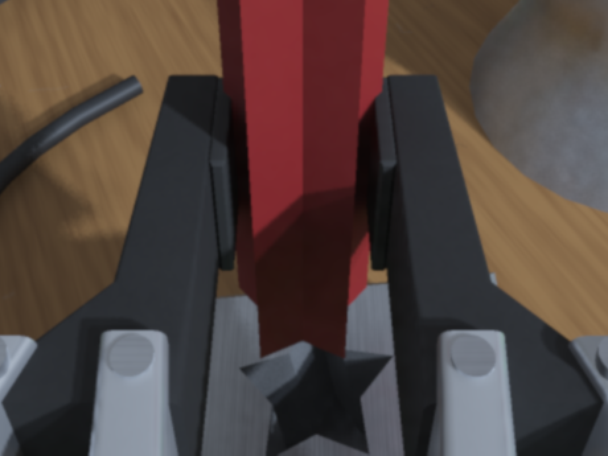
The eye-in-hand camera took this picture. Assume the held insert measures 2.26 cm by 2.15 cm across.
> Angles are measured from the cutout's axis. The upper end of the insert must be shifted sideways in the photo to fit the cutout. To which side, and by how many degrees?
Left, 8°
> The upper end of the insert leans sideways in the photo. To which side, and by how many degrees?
Right, 8°
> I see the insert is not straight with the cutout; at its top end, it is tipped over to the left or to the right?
It is tipped to the right.
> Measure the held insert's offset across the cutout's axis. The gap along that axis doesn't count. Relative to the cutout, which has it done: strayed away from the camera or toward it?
away
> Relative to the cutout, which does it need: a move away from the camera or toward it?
toward
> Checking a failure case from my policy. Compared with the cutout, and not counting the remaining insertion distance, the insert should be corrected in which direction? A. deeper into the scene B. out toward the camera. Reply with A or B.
B
